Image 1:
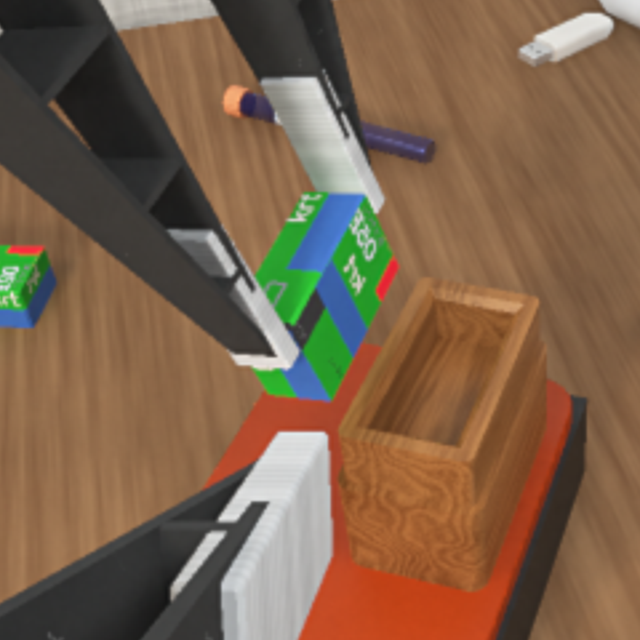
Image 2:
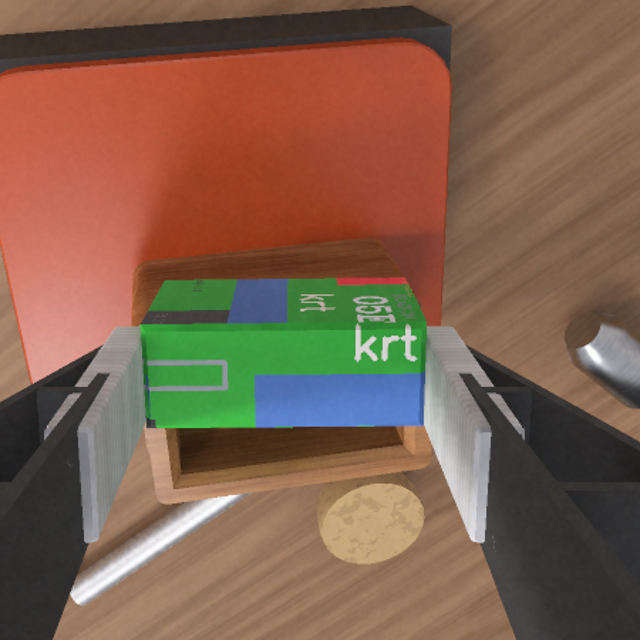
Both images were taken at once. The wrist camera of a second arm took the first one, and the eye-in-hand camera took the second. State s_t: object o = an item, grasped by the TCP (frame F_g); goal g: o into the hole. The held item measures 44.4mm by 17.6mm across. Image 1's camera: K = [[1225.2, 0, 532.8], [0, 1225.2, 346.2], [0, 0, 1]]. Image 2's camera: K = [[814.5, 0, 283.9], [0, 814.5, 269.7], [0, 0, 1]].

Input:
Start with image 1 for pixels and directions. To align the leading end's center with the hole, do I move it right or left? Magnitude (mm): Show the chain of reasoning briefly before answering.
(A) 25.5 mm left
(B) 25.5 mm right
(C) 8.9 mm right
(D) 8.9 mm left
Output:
Leading end at (337, 331), hole at (444, 362)
Gap along the axis ≈ 5.0 mm
Pushed straight in, it lands at (339, 345)
Its miss has a component of 101.9 px left
Scale that way ≈ 4.0 px/mm
Offset = 101.9 / 4.0 = 25.5 mm
Final answer: B

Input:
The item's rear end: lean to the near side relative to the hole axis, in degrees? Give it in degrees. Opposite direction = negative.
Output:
3

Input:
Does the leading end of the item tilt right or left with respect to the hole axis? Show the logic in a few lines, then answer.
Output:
Leading end at (337, 331)
20 mm back along its center line: (307, 276)
If it were straight, that would be at (327, 269)
The difference has a component of 20.5 px left
At about 4.23 px/mm, that's 20.5 / 4.23 = 4.8 mm
Its rear end leans asin(4.8 / 20) = 14° that way, so its leading end points right
Final answer: right

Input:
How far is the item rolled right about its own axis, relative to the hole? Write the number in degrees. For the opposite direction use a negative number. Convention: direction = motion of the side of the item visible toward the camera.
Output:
-3

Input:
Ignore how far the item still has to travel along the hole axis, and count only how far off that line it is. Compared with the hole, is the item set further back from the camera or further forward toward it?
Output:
Further back

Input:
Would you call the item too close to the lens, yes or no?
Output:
No
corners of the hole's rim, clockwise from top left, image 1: (434, 293), (514, 307), (455, 440), (366, 422)
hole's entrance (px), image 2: (293, 423)
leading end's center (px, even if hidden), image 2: (285, 322)
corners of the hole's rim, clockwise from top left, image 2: (170, 394), (408, 365), (406, 450), (182, 481)
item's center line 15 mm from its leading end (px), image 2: (284, 350)
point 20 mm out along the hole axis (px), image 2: (310, 487)
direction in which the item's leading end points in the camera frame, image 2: [0.01, -0.26, 0.97]
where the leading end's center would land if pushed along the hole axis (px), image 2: (281, 309)

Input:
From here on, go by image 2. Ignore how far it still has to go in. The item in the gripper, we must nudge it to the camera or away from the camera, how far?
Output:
Away from the camera, 27.3 mm.
